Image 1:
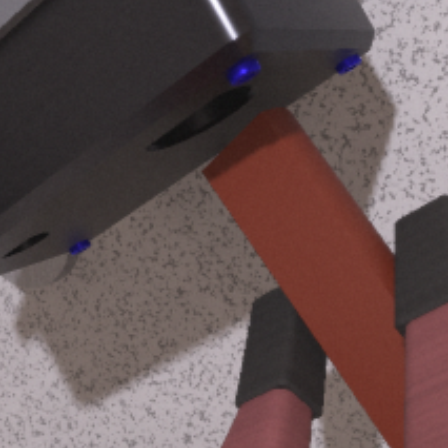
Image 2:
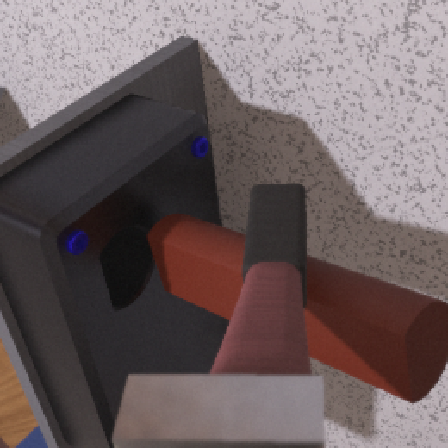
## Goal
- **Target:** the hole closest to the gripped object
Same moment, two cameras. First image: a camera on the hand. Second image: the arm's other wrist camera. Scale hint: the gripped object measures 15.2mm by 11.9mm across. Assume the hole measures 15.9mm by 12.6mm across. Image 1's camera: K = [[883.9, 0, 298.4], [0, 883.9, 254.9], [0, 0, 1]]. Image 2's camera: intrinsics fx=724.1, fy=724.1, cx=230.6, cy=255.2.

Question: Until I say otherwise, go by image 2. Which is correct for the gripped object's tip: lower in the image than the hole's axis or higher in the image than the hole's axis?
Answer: higher
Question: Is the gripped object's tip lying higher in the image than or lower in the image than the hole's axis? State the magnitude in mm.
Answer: higher, 6.4 mm
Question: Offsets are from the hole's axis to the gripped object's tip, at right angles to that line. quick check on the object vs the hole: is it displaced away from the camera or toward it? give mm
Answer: away from the camera, 5.3 mm
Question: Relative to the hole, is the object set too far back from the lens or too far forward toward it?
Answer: Too far back from the lens, 5.3 mm.
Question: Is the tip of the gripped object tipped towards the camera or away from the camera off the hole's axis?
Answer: away
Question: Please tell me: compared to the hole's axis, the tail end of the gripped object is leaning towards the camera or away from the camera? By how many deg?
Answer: towards, 12°
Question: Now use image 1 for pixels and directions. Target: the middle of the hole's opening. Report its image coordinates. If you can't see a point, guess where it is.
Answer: [201, 118]
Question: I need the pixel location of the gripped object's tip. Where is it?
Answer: [246, 142]
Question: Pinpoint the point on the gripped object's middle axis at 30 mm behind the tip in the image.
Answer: [368, 316]
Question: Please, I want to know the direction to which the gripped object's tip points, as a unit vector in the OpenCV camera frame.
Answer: [-0.56, -0.80, 0.21]
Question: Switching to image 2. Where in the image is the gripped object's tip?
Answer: [172, 252]
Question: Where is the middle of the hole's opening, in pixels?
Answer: [125, 268]
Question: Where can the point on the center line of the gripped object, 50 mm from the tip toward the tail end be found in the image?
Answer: [394, 340]
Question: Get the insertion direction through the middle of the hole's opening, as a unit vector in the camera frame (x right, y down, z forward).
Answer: [-0.80, -0.32, 0.50]
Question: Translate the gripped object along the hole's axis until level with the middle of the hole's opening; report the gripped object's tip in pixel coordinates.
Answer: [154, 244]
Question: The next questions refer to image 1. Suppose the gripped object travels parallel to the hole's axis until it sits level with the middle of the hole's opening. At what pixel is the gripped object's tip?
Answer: [230, 114]
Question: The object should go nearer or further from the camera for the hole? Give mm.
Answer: Nearer, 7.4 mm.
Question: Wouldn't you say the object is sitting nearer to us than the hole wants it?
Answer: No
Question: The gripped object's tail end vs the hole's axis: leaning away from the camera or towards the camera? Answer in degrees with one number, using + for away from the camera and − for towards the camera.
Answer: -11
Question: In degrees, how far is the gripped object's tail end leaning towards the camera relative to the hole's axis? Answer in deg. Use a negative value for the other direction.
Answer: 11
